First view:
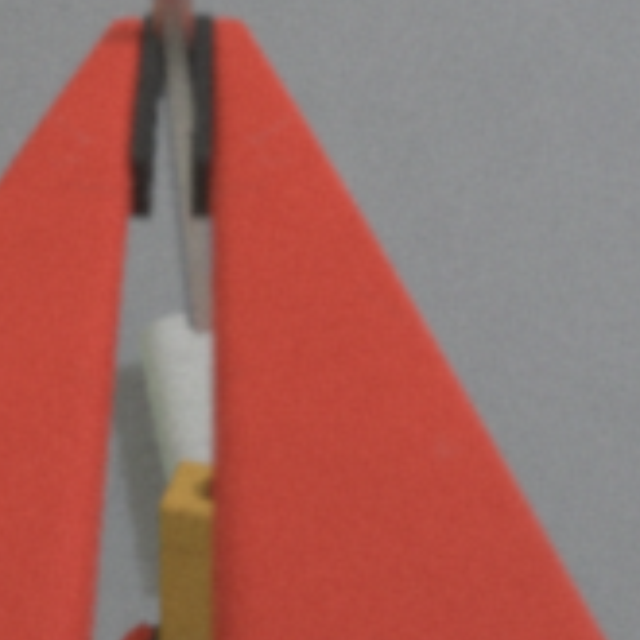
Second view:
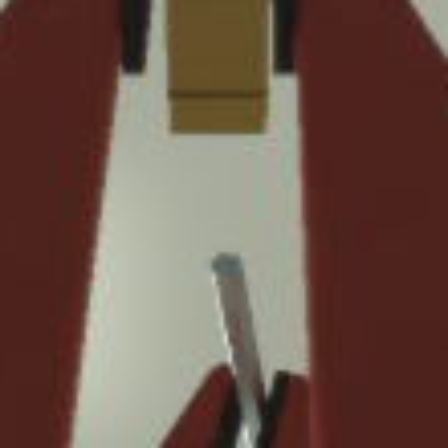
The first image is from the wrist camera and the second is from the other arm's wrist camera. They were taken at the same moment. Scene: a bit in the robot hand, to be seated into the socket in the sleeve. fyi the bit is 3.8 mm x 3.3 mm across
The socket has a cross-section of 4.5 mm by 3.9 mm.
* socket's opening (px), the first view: [212, 488]
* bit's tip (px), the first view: [205, 326]
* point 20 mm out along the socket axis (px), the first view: [216, 341]
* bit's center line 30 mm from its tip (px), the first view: [177, 57]
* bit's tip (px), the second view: [225, 263]
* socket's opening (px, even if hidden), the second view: [217, 104]
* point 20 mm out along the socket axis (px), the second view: [219, 230]
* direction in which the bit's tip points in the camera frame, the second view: [-0.11, -0.78, -0.61]
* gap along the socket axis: 23.2 mm
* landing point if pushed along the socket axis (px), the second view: [224, 119]
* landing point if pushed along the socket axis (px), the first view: [201, 499]
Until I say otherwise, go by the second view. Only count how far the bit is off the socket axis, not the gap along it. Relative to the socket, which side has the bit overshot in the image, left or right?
Right
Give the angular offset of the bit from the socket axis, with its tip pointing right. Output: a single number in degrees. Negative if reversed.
-7
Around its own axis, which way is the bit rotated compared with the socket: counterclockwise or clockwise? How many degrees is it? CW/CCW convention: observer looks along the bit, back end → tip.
Unclear from this view: somewhere between 5° counterclockwise and 42° counterclockwise. A closer look or another angle would help.
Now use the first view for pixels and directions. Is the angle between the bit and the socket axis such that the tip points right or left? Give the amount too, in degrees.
right, 6°
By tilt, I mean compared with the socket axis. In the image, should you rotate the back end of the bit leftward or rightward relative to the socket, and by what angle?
Rightward, 6°
